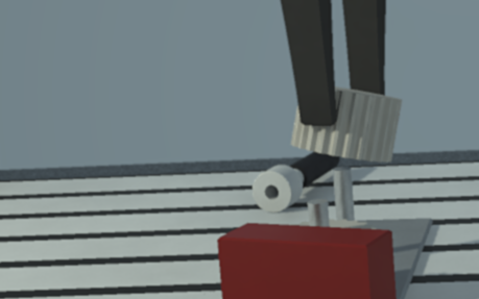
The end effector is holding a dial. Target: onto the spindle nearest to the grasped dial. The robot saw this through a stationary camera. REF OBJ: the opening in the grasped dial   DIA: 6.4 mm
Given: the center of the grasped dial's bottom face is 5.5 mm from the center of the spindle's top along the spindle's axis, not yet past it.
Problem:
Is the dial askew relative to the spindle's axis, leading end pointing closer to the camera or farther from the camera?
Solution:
Closer

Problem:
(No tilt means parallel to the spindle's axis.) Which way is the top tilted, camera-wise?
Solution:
Away from the camera.

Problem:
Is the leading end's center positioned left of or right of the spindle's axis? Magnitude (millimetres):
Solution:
0.1 mm right

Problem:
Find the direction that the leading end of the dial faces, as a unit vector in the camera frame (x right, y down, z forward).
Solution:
[-0.17, 0.98, 0.02]

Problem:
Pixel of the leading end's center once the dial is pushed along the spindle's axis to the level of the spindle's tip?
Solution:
(342, 168)

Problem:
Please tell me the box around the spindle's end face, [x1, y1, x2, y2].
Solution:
[332, 166, 351, 170]

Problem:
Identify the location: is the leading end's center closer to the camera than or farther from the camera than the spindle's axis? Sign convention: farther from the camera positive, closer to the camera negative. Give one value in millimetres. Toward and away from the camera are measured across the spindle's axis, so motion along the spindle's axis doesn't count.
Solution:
0.0

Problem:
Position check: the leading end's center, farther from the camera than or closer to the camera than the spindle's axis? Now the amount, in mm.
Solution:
0.0 mm

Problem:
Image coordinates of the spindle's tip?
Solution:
(342, 168)

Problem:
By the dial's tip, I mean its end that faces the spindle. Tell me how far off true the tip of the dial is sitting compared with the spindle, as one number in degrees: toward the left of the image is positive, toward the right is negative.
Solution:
14°

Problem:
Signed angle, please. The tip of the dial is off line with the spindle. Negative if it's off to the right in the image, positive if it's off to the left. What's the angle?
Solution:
14°

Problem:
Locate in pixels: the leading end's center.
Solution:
(341, 152)

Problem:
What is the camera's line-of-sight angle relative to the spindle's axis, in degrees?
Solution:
78

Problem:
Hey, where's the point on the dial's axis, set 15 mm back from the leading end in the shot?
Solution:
(349, 108)
